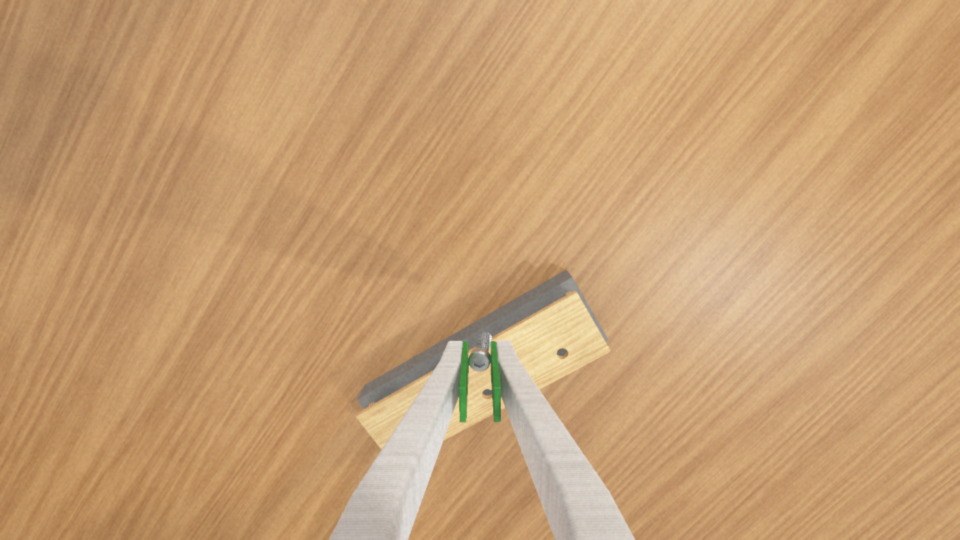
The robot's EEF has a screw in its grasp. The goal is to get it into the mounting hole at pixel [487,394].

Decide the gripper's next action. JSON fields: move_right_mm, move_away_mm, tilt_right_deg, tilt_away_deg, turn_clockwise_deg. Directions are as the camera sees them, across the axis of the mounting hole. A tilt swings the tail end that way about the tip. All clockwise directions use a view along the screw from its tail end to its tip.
{"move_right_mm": 0.1, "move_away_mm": 41.4, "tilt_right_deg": 7, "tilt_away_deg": 1, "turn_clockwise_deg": 0}

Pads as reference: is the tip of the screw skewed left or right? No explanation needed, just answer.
right

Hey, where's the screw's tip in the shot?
(485, 337)

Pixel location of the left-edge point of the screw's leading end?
(479, 337)

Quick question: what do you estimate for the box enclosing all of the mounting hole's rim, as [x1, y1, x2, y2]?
[481, 389, 493, 399]

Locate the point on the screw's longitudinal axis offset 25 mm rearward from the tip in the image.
(479, 361)

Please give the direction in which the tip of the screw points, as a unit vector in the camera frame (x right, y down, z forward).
[0.12, -0.24, 0.96]

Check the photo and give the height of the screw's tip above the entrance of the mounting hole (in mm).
18.2 mm

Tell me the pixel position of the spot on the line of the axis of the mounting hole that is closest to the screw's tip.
(488, 414)

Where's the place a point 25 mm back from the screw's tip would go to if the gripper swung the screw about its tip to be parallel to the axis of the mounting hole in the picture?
(486, 362)

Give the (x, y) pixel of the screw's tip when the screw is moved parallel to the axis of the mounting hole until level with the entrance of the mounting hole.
(485, 323)

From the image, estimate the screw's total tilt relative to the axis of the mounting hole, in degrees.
7°
